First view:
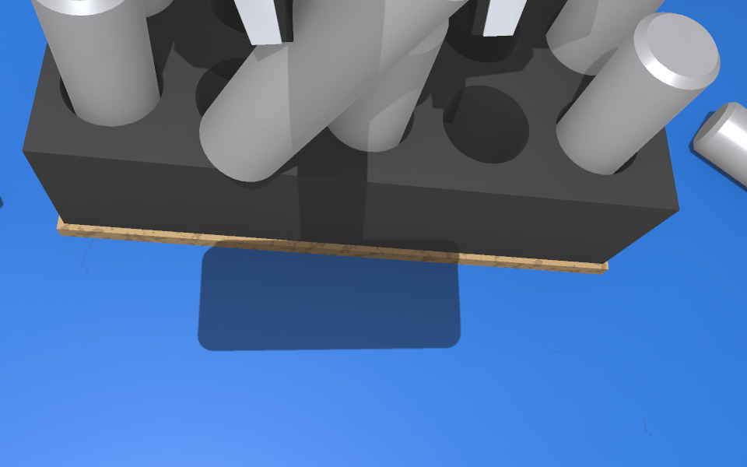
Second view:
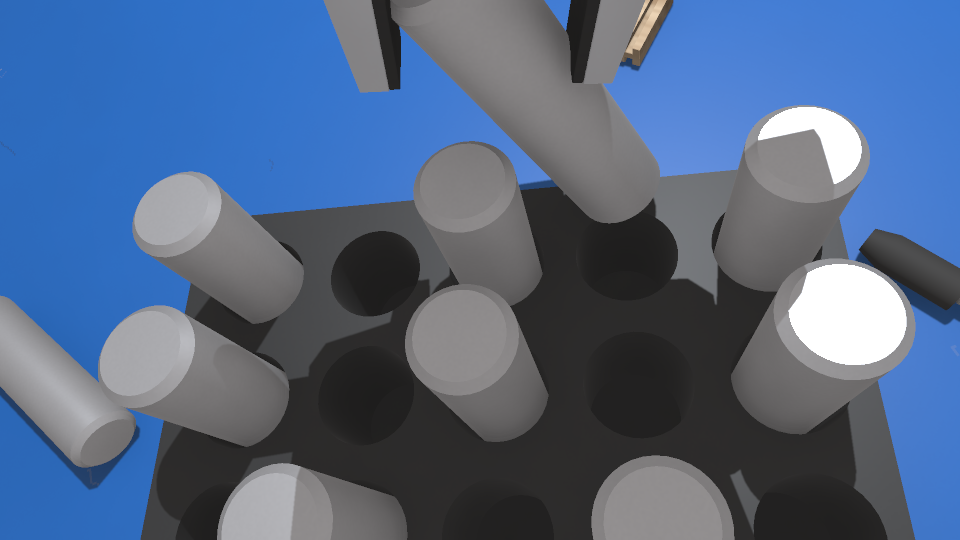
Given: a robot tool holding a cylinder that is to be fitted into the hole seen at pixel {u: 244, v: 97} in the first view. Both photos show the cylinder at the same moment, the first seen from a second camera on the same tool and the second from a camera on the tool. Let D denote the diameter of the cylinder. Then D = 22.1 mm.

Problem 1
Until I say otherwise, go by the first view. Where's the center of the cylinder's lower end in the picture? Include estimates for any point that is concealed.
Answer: [239, 143]
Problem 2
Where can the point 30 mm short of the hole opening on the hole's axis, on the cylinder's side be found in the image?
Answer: [246, 23]
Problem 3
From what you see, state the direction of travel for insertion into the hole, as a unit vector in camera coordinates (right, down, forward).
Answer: [-0.18, 0.38, 0.91]
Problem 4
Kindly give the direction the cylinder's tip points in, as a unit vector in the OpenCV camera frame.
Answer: [-0.53, 0.30, 0.79]
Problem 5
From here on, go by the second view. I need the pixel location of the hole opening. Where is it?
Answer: [626, 253]
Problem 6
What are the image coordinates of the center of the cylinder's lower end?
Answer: [620, 187]
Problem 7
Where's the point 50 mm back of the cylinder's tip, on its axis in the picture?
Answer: [525, 73]
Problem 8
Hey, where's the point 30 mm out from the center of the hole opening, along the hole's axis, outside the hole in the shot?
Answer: [626, 194]
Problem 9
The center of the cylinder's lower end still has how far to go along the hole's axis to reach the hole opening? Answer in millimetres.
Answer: 4.9 mm
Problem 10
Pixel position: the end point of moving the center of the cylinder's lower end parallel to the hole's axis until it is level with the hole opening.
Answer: [620, 196]
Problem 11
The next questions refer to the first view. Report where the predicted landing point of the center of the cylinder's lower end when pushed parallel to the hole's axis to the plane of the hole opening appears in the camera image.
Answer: [239, 152]
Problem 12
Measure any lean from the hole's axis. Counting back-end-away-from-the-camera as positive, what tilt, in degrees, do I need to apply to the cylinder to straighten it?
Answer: 3 degrees
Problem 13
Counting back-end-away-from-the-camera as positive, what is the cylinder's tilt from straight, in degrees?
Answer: -3 degrees
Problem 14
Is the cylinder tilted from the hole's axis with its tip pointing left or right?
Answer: left
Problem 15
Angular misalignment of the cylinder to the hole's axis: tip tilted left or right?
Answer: left
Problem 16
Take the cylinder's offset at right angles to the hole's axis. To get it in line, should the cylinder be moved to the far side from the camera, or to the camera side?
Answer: To the far side from the camera, 16.6 mm.
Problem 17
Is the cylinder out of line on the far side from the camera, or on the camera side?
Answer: On the camera side, 16.6 mm.
